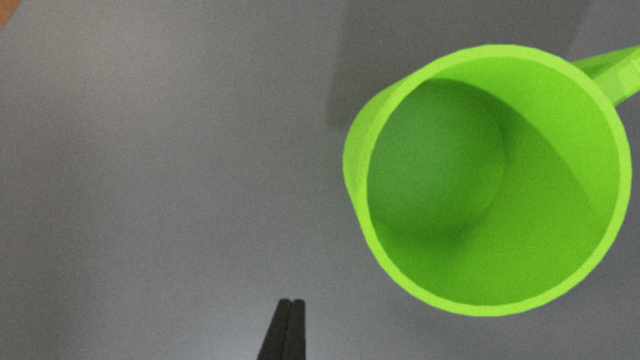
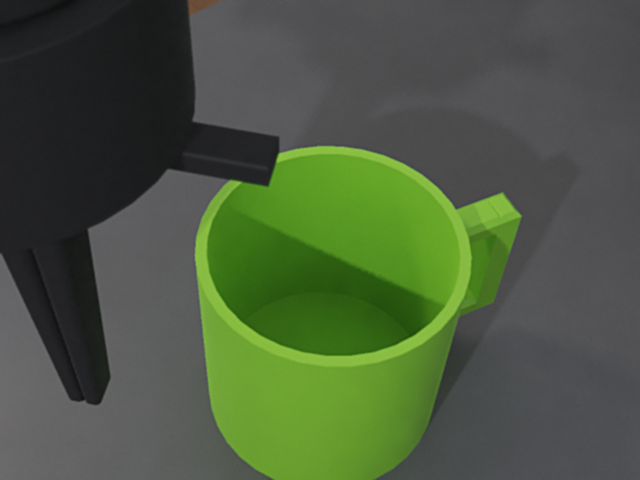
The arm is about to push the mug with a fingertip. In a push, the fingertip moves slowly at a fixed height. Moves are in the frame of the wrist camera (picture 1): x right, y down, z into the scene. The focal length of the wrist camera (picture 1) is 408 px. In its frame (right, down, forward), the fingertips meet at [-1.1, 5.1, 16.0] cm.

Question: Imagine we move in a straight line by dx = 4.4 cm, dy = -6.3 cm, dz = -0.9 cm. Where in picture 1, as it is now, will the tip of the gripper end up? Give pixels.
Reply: [410, 148]

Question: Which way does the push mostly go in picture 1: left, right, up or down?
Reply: up

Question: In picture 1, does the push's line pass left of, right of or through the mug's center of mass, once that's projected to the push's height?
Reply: Left of it

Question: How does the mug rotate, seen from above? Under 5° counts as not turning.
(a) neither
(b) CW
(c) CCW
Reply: b

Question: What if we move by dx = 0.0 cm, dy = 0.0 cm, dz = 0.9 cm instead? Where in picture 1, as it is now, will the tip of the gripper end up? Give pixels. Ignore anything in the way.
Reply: [293, 303]

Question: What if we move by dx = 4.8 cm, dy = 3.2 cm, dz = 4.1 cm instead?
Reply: [394, 348]
